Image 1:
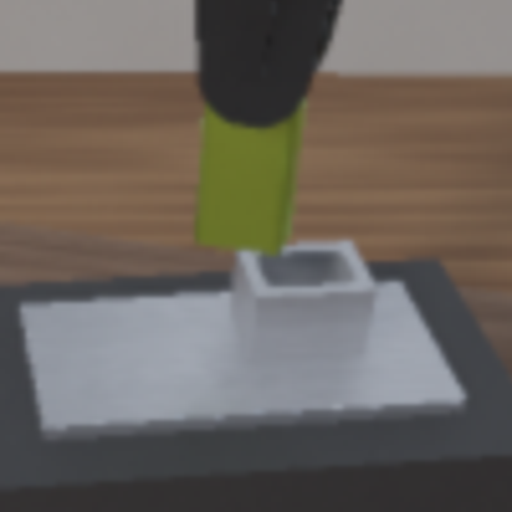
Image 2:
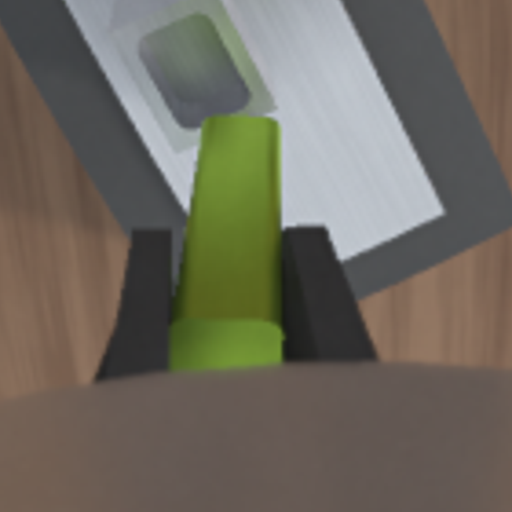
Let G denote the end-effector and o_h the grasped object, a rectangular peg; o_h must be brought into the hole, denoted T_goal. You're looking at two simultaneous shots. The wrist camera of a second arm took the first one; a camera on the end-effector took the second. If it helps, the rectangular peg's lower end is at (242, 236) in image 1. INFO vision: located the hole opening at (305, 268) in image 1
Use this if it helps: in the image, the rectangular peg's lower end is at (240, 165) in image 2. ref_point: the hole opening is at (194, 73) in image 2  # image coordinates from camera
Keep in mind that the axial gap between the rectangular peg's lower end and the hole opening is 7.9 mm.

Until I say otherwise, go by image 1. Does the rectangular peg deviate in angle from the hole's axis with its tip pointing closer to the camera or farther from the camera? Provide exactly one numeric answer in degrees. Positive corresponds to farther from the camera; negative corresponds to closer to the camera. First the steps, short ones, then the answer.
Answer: If it were straight, the rectangular peg would be seen about 59° from end-on
It's seen about 64° from end-on
Its rear end leans 64 - 59 = 5° farther from the camera, so its tip points closer to the camera
Answer: -5
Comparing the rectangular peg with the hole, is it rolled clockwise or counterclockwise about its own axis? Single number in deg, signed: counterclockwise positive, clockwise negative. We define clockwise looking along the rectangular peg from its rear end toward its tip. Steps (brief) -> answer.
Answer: Across its tip, its midline runs from (199, 230) to (286, 243)
Matched to the hole, that would run from (198, 239) to (286, 234)
So it's rolled about 26° clockwise
Answer: -26
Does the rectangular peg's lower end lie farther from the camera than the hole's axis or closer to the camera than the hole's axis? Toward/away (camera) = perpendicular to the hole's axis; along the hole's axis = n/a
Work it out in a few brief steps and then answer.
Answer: Image 1: tip at (242, 236), hole at (305, 268)
Image 2: tip at (240, 165), hole at (194, 73)
Let g be the gap along the axis, d the offset away from image 1's camera, and s the offset to the right in image 1
s ≈ -11.5 mm
In image 1 it looks 4.2 mm out along the axis: 0.85 g + 0.53 d + 0.01 s = 4.2
In image 2 it looks 5.9 mm across the axis (right is positive): -0.99 d - 0.12 s = 5.9
Solving: g = 7.9 mm, d = -4.6 mm
Answer: Closer
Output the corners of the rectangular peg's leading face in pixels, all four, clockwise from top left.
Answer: (206, 218), (293, 230), (280, 256), (191, 242)
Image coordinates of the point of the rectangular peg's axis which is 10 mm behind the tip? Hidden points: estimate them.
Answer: (247, 183)
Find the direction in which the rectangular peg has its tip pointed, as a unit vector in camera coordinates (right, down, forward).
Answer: [0.02, 0.82, 0.57]
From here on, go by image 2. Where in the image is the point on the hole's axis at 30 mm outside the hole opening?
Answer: (196, 174)
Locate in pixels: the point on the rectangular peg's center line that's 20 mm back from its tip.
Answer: (234, 247)
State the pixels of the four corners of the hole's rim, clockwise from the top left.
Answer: (130, 41), (205, 7), (256, 103), (183, 135)
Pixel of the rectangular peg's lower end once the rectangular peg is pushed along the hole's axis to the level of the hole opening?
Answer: (237, 139)
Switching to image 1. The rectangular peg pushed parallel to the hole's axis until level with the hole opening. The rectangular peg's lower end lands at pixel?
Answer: (238, 275)
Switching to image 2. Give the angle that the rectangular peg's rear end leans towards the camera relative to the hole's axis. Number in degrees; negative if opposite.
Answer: -2
